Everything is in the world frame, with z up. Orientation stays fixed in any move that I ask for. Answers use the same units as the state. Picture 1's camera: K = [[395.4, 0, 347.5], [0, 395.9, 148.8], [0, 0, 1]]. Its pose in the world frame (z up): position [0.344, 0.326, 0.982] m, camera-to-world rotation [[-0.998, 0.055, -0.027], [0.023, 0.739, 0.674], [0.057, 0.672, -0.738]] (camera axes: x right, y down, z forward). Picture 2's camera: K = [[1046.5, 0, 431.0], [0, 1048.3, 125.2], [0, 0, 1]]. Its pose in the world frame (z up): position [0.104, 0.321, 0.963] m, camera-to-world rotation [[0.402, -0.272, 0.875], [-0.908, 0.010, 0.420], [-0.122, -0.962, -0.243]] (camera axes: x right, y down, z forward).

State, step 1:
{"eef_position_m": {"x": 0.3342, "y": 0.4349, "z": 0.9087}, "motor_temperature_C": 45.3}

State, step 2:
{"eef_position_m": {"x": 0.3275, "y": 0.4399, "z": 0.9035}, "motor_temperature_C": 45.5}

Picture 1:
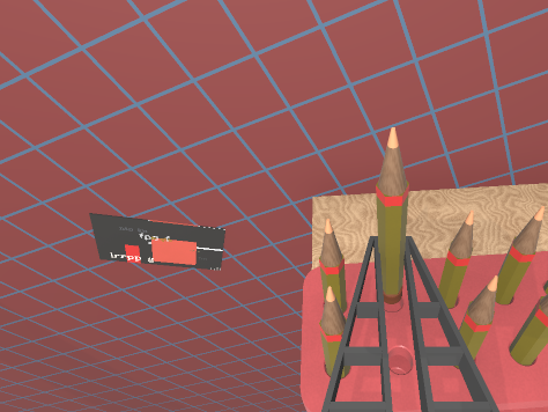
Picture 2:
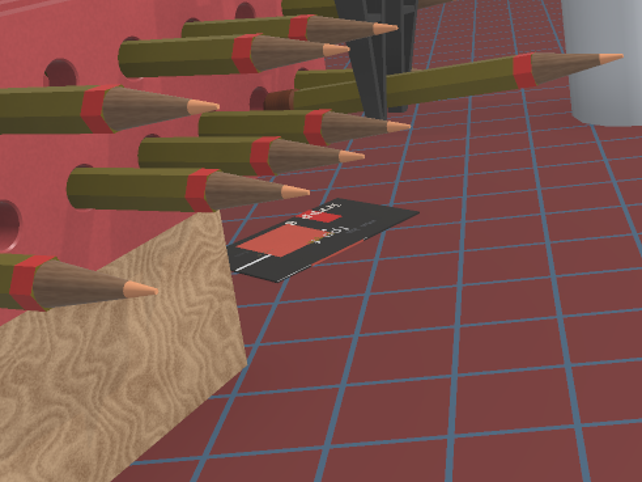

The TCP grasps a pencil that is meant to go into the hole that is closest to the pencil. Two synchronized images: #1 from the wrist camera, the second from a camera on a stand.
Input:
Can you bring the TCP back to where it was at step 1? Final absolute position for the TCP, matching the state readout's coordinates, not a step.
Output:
{"x": 0.3342, "y": 0.4349, "z": 0.9087}
